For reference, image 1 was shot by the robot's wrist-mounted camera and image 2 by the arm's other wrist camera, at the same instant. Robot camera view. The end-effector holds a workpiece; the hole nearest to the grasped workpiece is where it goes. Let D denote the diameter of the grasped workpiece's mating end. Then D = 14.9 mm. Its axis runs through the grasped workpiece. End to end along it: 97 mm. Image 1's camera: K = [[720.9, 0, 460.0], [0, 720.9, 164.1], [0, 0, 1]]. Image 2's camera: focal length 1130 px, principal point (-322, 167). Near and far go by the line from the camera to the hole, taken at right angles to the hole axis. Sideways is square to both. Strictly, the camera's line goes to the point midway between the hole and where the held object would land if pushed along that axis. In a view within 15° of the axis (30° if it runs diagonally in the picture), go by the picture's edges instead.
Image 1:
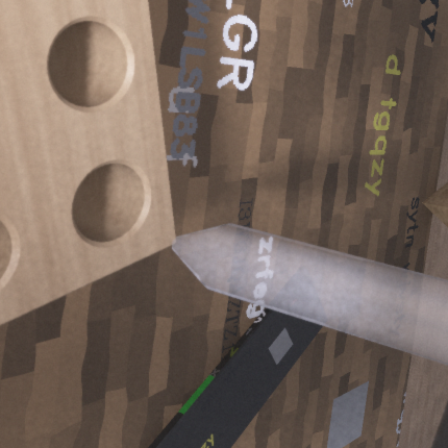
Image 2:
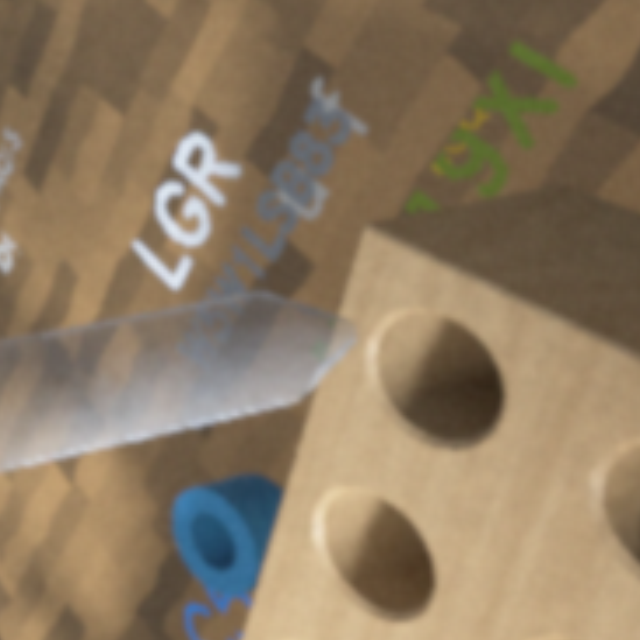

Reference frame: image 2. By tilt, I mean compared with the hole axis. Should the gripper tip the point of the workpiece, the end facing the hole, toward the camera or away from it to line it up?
Away from it
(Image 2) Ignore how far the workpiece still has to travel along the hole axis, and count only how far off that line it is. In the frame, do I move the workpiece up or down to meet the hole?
down
